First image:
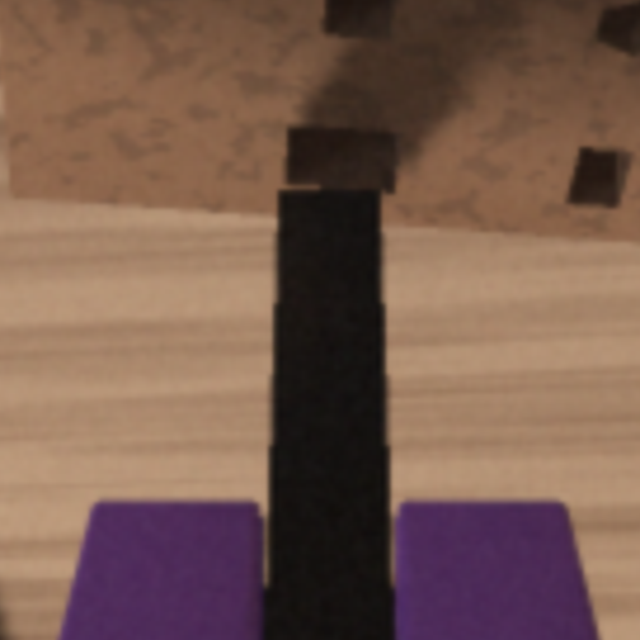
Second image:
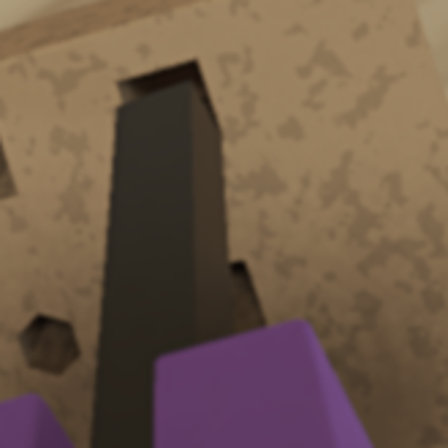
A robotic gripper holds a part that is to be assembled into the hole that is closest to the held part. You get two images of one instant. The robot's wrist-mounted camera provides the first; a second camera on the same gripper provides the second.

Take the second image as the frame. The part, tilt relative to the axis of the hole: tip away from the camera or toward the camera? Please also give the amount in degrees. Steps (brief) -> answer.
Tip at [169, 124]
20 mm back along its center line: [168, 288]
If it were straight, that would be at [143, 208]
The difference has a component of 74.0 px away from the camera
At about 12.48 px/mm, that's 74.0 / 12.48 = 5.9 mm
Its back end leans asin(5.9 / 20) = 17° that way, so its tip points toward the camera
=> 17° toward

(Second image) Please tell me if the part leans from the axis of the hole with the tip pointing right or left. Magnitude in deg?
11° left

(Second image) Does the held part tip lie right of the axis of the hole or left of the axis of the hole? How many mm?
0.3 mm right

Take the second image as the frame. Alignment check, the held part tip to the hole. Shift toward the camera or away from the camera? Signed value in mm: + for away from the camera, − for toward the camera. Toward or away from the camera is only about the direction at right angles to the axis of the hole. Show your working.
The second image: tip at [169, 124], hole at [169, 111]
The first image: tip at [329, 231], hole at [342, 159]
Let g be the gap along the axis, d the offset away from the second image's camera, and s the offset to the right in the second image
s ≈ 0.3 mm
In the second image it looks 1.1 mm out along the axis: 0.32 g + 0.95 d = 1.1
In the first image it looks 5.1 mm out along the axis: 0.85 g - 0.41 d - 0.32 s = 5.1
Solving: g = 5.7 mm, d = -0.8 mm
=> 0.8

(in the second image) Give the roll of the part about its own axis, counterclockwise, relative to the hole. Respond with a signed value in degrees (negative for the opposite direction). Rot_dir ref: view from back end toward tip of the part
4

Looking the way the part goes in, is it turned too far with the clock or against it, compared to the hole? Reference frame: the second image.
Against it
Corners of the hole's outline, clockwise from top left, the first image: [288, 124], [403, 132], [394, 193], [283, 185]
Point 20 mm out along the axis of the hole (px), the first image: [330, 415]
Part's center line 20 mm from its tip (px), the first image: [329, 437]
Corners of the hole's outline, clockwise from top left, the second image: [114, 81], [197, 57], [225, 140], [142, 163]
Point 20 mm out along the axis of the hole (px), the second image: [145, 187]
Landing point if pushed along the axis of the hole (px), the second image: [175, 105]
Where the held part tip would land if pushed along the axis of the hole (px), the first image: [332, 161]

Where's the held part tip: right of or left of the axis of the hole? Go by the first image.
Left

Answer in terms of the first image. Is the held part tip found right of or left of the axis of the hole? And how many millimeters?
0.7 mm left
